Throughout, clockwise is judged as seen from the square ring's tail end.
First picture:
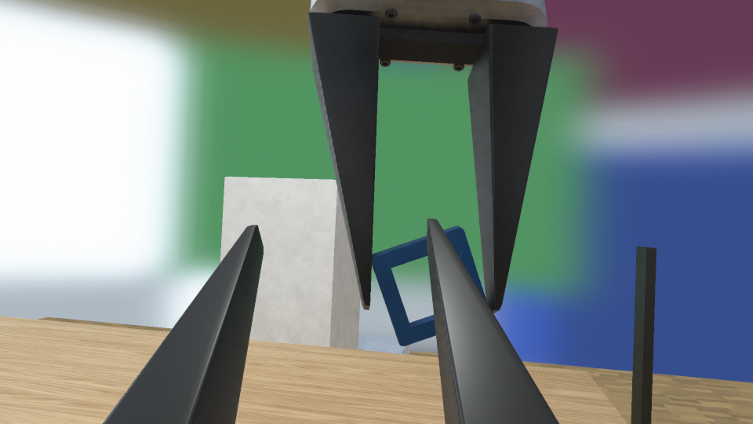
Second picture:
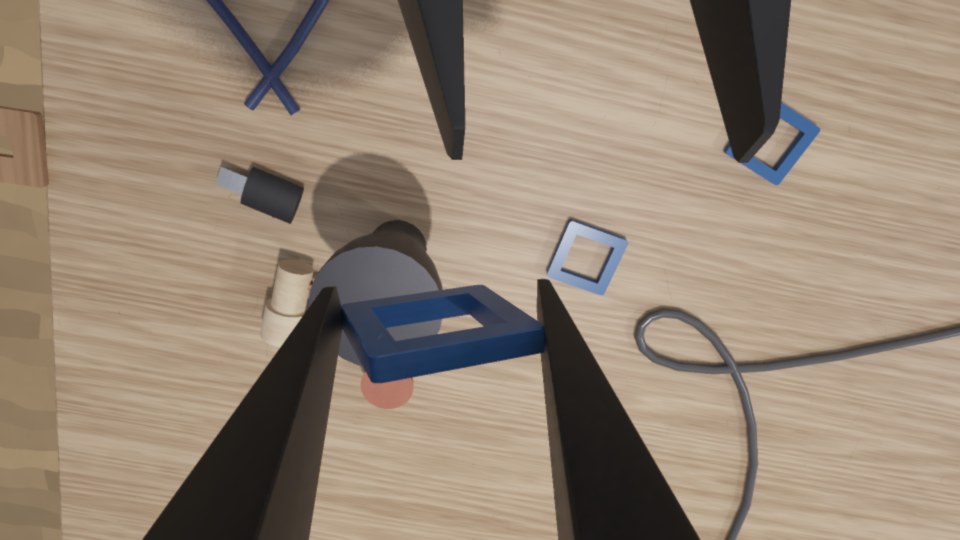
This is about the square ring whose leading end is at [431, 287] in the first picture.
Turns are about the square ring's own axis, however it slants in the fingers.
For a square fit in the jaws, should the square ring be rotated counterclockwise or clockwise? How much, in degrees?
Counterclockwise, 21°

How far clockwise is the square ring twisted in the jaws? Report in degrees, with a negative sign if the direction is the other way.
+21
